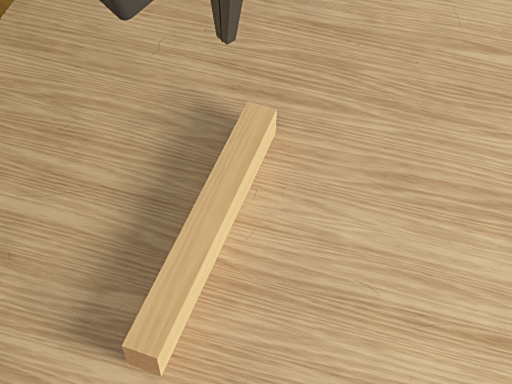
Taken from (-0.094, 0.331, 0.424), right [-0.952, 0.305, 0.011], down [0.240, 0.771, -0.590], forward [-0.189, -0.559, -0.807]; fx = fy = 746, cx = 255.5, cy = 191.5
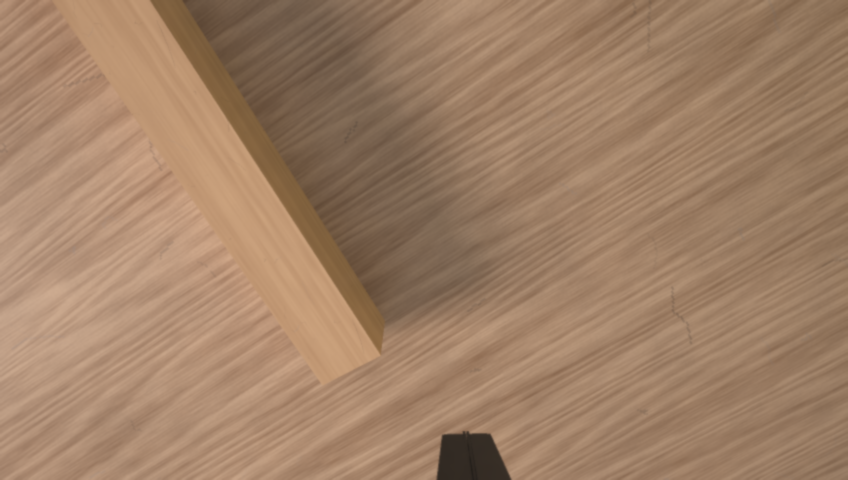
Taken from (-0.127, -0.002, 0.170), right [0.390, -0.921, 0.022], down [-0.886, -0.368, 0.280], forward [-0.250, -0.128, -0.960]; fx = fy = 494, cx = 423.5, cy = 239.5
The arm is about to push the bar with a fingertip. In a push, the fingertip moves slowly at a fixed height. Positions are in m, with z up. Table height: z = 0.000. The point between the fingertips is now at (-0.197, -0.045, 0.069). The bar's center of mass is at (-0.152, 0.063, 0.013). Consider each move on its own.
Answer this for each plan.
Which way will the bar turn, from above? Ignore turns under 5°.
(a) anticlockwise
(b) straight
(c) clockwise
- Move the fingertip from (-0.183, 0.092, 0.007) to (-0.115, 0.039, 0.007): c
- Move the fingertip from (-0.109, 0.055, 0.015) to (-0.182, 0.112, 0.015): a
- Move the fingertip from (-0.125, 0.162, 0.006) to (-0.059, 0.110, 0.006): c
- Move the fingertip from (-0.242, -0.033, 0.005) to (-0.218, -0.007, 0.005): b
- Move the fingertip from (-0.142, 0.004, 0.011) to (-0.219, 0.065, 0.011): c
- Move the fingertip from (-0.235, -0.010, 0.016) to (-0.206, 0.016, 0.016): b
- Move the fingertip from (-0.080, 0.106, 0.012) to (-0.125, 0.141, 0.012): a
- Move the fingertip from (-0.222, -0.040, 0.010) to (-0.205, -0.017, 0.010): b
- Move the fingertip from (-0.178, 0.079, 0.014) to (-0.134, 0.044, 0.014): a
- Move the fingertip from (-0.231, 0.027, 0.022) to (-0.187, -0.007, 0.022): a
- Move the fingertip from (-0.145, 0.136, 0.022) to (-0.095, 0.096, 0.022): c
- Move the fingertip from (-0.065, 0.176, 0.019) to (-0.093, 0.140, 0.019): b
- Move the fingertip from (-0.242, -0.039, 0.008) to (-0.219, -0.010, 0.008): b
